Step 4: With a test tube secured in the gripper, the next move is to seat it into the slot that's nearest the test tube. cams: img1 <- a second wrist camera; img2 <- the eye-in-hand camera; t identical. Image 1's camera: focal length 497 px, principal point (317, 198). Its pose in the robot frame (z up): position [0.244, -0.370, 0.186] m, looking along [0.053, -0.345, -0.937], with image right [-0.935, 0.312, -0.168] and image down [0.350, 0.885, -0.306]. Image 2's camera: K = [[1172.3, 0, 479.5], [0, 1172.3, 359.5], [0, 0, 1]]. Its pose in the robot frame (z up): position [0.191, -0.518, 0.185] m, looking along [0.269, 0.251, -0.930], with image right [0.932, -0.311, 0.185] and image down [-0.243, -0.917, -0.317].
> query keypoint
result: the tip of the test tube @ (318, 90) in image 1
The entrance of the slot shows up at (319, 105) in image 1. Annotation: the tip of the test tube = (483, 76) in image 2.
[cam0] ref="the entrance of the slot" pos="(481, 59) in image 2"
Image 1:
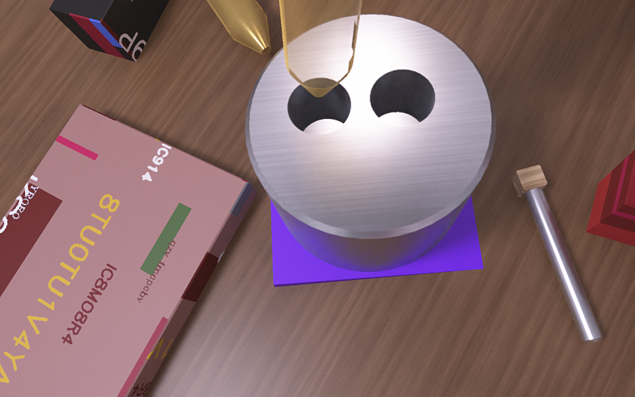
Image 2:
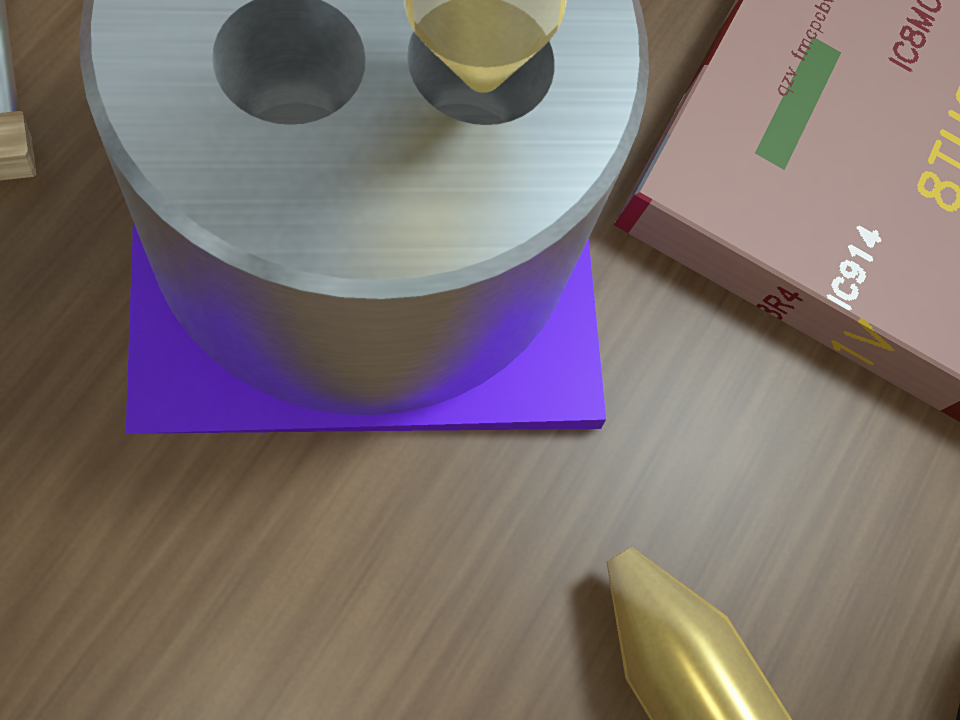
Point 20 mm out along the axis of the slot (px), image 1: (312, 67)
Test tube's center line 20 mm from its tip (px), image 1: (319, 49)
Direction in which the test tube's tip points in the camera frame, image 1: [-0.01, 0.32, 0.95]
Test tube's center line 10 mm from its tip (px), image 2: (484, 30)
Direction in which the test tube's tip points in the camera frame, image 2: [-0.01, 0.32, 0.95]
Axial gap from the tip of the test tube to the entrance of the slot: 2.1 mm
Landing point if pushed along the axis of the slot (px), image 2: (481, 85)
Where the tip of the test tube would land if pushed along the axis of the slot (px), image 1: (319, 94)

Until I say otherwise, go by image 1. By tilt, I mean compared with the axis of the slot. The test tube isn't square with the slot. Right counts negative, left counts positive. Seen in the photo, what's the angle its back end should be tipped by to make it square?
6°

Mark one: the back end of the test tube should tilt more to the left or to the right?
left

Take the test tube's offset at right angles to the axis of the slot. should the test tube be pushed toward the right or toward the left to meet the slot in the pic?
toward the left

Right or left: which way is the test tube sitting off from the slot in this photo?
right

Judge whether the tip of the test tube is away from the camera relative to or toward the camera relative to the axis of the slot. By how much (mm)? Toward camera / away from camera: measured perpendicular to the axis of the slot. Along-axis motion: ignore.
Away, 3.8 mm

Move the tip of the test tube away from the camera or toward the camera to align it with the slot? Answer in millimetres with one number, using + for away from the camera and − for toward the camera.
-3.8

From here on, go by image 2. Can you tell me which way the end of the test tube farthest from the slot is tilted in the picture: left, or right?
Left

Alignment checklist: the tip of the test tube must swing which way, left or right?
left
